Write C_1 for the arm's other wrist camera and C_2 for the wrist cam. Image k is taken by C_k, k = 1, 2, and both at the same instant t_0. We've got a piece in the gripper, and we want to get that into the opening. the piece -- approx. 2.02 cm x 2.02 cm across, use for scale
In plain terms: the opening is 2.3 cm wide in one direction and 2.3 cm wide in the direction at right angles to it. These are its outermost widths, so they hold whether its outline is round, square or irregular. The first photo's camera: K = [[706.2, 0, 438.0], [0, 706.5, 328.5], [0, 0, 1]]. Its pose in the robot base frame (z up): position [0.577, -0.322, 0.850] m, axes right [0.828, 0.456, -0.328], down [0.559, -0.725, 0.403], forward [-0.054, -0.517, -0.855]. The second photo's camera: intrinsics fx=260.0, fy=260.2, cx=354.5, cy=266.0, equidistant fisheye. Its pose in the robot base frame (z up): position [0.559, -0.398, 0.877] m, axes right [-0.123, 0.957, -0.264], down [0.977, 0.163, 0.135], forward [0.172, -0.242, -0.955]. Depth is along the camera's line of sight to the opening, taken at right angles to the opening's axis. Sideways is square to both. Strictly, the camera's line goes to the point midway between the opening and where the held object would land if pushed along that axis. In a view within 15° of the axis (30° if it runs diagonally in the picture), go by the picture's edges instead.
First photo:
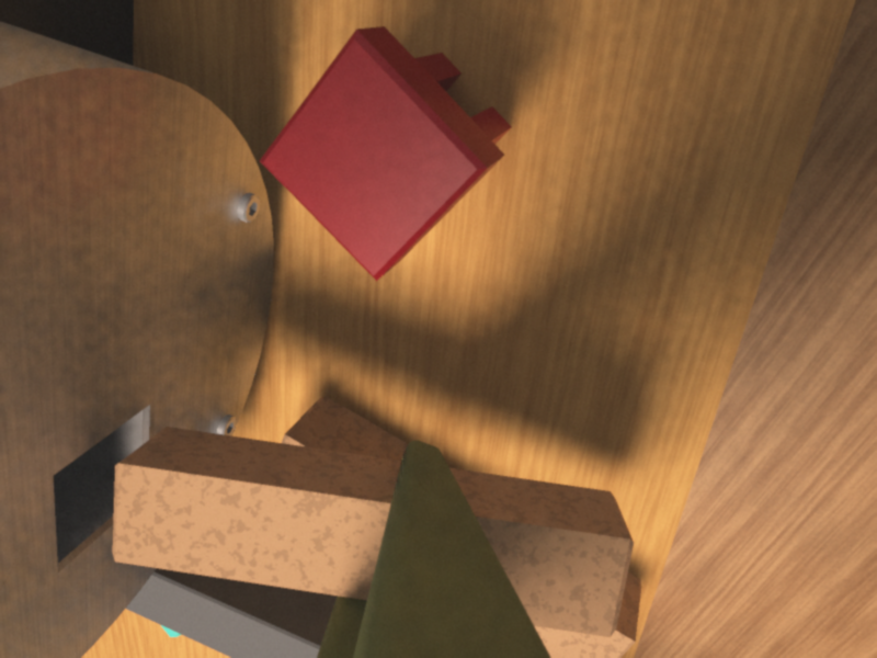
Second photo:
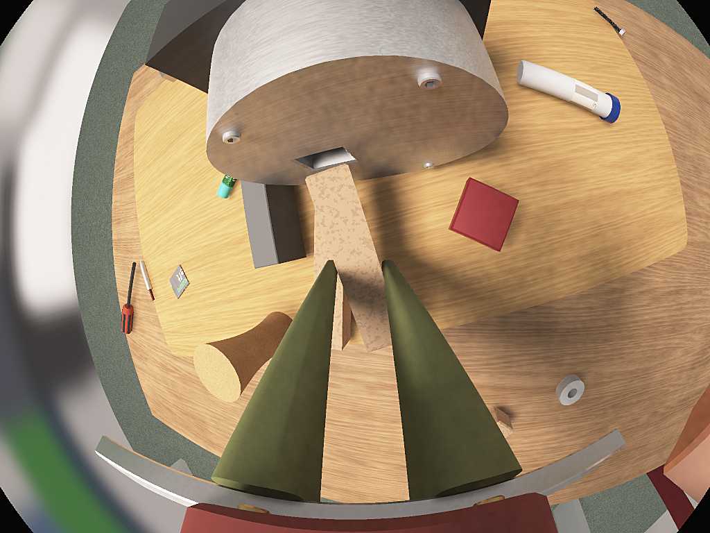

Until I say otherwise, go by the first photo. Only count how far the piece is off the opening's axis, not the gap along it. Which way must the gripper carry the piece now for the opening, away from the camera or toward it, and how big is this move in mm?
Toward the camera, 3 mm.
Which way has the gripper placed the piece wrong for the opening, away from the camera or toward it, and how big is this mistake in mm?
Away from the camera, 3 mm.
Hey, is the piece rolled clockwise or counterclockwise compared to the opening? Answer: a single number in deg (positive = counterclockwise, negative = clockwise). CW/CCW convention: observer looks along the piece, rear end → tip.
-16.0
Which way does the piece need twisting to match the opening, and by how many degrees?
Counterclockwise, 16.0°
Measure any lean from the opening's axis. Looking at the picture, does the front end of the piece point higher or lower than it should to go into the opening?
lower
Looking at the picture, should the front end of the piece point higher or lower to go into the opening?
higher
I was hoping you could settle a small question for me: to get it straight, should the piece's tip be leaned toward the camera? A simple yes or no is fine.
No
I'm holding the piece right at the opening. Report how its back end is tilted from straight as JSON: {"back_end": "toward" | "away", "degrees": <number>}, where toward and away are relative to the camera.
{"back_end": "away", "degrees": 3.2}
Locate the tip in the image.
(136, 489)
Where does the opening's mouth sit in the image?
(105, 486)
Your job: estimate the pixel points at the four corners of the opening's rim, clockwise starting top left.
(57, 476), (146, 410), (144, 493), (62, 565)
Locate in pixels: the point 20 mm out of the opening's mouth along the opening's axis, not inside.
(191, 526)
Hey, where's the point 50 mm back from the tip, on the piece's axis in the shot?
(380, 525)
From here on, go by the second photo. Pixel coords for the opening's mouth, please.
(325, 160)
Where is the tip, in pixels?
(326, 171)
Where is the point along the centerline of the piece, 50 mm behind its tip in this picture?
(358, 265)
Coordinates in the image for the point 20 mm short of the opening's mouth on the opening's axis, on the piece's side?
(330, 201)
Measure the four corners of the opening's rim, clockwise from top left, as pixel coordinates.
(292, 160), (341, 147), (355, 161), (313, 170)
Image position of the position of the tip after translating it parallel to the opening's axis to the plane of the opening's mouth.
(325, 162)
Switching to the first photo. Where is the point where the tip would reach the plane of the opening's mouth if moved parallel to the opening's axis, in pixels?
(118, 480)
